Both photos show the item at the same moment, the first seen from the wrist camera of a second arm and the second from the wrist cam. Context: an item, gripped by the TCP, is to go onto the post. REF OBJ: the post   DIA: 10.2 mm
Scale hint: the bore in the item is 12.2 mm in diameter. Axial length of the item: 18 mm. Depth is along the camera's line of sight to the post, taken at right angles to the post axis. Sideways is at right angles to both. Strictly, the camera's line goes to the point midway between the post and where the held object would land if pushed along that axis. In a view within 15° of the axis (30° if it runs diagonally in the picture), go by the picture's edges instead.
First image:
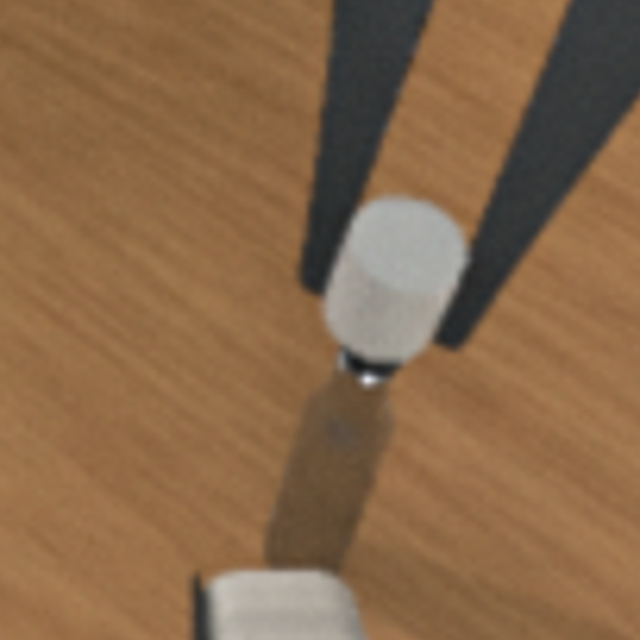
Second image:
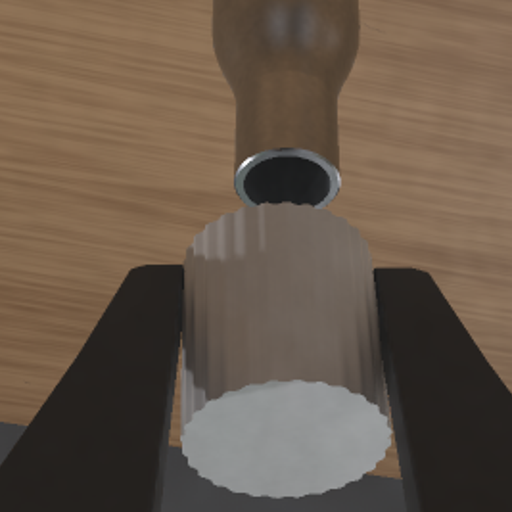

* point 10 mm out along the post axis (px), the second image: (287, 269)
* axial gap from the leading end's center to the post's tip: 0.0099 m
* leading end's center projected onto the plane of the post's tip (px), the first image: (366, 348)
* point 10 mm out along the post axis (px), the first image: (383, 319)
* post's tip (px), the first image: (371, 353)
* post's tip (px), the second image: (287, 184)
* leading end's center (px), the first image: (378, 314)
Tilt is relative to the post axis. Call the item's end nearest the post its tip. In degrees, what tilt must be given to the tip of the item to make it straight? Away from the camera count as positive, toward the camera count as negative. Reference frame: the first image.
+2°
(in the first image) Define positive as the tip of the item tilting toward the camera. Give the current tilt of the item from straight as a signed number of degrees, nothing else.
2
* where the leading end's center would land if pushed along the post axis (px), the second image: (277, 181)
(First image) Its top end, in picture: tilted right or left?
right
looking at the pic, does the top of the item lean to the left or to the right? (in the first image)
right
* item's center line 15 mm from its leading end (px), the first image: (402, 256)
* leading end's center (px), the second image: (277, 265)
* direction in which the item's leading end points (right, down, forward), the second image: [-0.03, -0.67, 0.74]
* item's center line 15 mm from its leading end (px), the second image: (284, 407)
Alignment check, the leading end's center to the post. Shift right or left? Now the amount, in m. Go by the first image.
right, 0.0009 m
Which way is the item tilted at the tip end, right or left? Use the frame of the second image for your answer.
Left
